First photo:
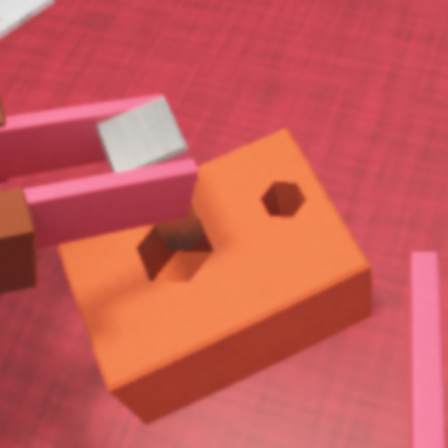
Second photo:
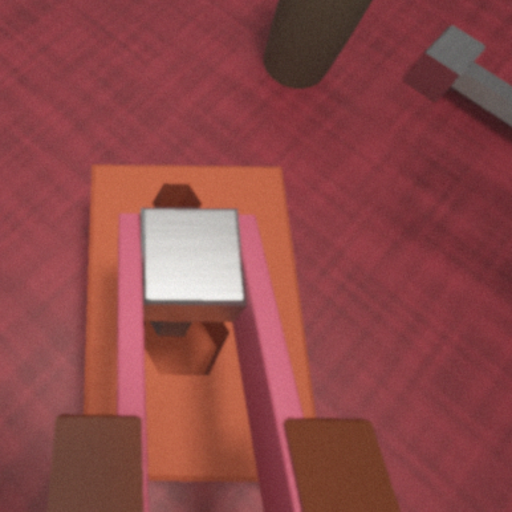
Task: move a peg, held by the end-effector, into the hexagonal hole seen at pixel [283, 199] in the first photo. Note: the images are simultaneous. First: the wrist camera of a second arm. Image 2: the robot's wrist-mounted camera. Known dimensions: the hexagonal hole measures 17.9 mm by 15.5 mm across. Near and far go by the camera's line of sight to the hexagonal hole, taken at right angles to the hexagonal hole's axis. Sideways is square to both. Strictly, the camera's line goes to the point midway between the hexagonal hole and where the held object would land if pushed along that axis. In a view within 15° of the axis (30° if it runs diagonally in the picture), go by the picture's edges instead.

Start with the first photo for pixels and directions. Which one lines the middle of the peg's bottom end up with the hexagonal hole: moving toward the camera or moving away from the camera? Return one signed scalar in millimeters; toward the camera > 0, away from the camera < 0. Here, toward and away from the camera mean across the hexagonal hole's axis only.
-1
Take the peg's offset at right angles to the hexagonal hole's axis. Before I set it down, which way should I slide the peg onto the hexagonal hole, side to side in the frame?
Right
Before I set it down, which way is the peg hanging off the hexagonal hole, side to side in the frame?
Left
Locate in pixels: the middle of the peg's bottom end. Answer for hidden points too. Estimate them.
(182, 232)
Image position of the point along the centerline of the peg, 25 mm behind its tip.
(166, 196)
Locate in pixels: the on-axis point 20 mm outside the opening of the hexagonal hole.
(277, 169)
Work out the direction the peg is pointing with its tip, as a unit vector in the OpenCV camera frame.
[-0.02, 0.55, 0.84]
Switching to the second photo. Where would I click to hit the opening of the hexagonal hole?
(176, 203)
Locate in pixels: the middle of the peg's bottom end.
(170, 313)
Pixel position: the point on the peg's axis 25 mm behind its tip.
(177, 293)
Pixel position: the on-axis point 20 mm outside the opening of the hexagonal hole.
(182, 178)
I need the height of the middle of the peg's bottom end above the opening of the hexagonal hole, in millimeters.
2 mm
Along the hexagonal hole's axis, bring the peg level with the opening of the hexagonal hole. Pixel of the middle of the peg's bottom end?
(169, 315)
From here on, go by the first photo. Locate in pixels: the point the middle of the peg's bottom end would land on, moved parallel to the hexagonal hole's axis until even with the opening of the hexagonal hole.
(183, 235)
